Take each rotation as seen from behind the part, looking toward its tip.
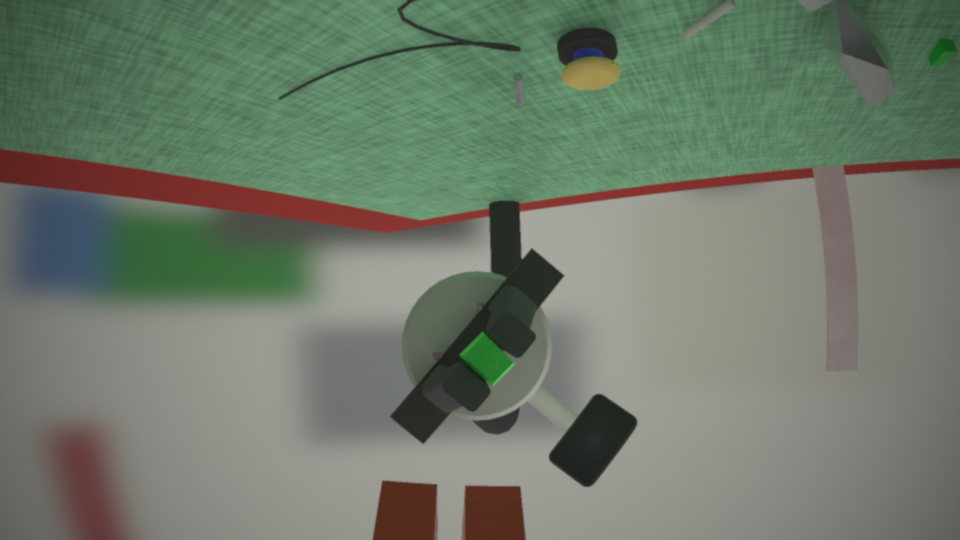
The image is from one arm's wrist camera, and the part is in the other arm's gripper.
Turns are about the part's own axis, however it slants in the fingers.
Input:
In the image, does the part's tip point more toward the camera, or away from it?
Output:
toward
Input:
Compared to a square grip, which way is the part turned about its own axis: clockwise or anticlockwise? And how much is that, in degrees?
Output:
anticlockwise, 5°
